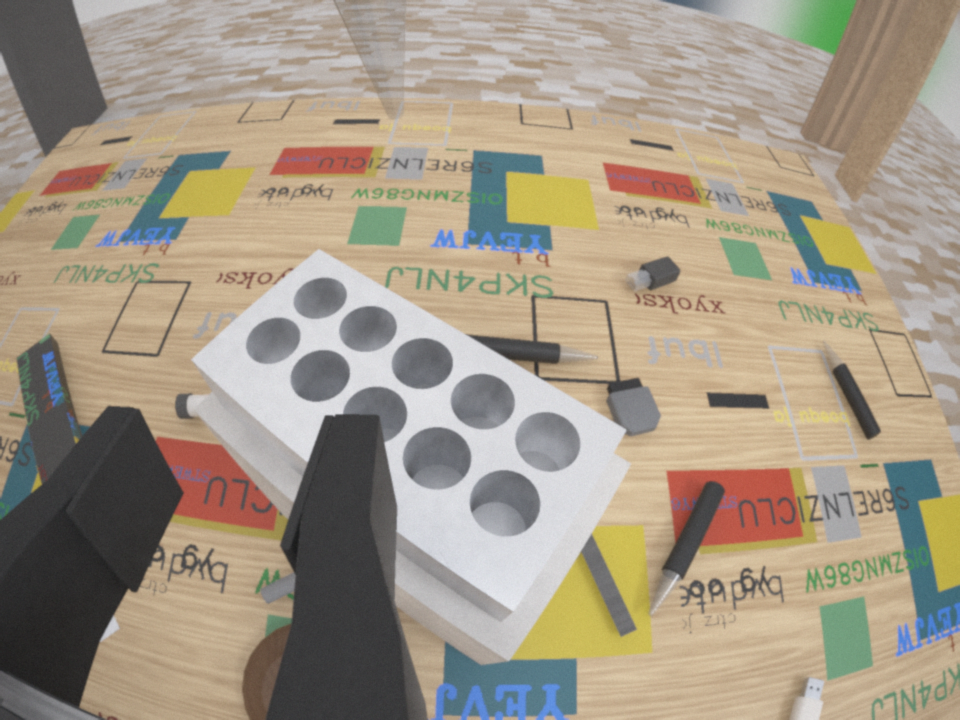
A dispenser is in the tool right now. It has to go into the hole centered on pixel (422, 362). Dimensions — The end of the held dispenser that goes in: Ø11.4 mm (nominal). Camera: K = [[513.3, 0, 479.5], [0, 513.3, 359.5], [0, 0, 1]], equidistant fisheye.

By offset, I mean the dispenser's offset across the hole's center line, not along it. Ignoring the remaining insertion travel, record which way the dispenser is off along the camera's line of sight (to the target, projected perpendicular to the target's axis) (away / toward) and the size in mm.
Toward, 11.6 mm
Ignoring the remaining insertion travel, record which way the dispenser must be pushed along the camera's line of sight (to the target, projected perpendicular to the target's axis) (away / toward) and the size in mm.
Away, 11.6 mm
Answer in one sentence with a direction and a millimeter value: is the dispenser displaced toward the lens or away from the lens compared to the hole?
It is displaced 11.6 mm toward the lens.
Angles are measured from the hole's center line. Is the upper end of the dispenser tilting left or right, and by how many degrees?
Left, 9 degrees
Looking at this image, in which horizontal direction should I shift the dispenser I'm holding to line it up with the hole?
To the right.
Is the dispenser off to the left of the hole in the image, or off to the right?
It's off to the left.
